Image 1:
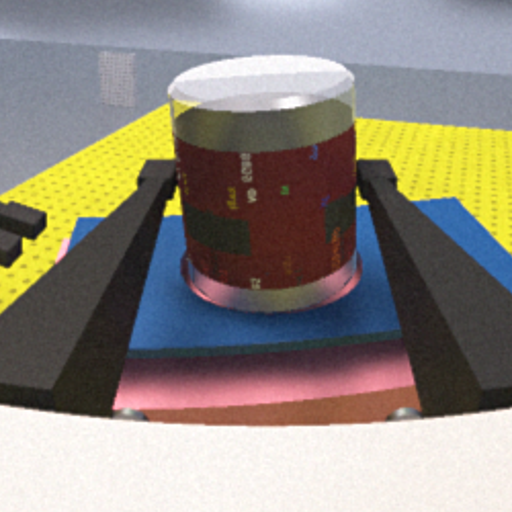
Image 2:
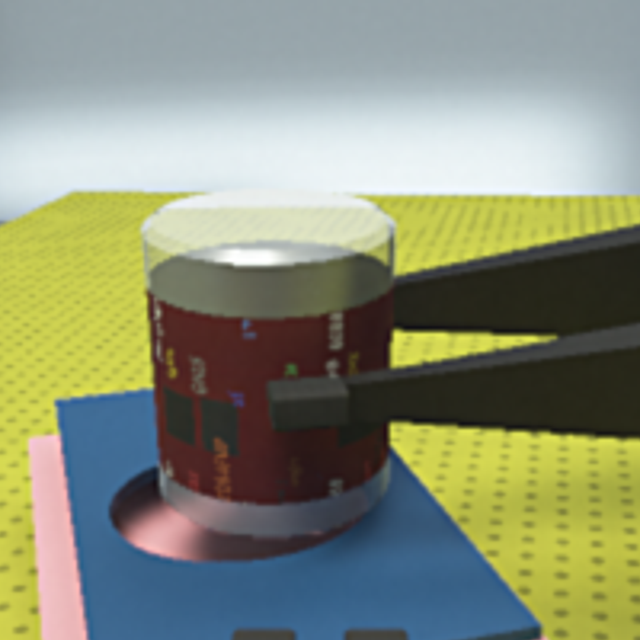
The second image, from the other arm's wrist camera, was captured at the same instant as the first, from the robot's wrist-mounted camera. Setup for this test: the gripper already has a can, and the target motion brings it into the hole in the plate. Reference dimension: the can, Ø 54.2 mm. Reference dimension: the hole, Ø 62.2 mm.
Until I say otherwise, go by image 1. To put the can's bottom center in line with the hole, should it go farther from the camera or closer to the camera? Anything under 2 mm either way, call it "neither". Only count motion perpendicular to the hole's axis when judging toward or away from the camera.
Farther
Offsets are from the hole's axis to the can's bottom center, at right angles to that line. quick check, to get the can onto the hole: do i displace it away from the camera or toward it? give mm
away from the camera, 8.5 mm
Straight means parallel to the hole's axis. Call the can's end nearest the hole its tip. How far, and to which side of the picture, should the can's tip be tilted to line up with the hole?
3° to the left
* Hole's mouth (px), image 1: (271, 261)
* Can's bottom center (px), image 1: (273, 268)
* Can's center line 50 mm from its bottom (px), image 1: (263, 124)
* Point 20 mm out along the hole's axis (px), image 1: (271, 209)
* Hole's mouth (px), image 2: (240, 498)
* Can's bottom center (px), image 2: (274, 484)
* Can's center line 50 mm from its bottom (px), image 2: (270, 284)
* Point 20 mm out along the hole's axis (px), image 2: (235, 420)
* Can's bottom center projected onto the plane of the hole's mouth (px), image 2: (275, 494)
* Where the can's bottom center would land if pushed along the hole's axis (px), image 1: (273, 274)
